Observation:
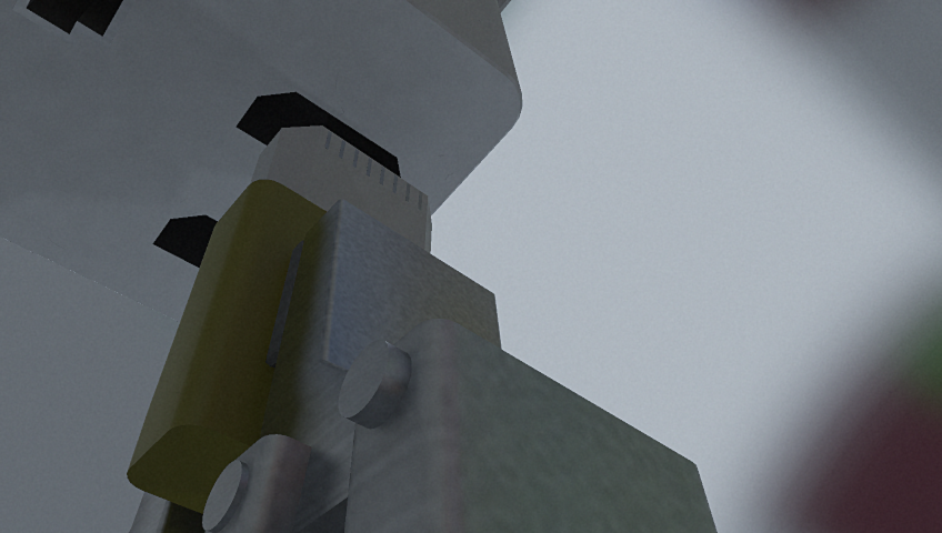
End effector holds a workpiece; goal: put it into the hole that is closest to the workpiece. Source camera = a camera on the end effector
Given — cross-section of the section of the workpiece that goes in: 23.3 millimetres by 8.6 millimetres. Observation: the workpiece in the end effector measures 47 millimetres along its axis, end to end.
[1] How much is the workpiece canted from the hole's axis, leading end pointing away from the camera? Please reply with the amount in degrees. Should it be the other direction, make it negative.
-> -6
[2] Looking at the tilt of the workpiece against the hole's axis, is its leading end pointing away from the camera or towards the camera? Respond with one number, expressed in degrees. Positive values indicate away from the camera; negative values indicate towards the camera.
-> -6
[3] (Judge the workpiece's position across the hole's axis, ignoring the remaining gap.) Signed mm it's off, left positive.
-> -4 mm
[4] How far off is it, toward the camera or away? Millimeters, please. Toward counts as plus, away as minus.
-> +3 mm
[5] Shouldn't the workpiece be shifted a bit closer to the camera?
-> No
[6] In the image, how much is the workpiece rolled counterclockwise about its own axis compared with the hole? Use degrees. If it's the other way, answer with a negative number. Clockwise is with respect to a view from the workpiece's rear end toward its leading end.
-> -1
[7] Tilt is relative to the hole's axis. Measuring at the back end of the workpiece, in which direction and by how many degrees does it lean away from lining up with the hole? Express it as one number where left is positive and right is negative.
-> +3°
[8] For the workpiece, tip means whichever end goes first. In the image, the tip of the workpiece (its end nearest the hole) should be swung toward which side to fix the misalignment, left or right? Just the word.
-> left
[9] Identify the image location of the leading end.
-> (357, 181)
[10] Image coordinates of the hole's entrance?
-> (329, 149)
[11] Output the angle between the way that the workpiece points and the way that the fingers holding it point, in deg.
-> 0°
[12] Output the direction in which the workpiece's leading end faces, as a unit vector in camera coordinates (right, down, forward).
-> [0.00, -0.68, 0.73]
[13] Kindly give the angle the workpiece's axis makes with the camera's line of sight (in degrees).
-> 37°
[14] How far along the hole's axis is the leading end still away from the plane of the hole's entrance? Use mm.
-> 12 mm
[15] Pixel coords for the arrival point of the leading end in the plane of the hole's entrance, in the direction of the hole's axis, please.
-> (360, 137)
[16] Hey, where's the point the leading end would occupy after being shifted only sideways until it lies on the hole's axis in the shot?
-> (322, 194)
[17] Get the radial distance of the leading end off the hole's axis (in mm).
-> 5 mm
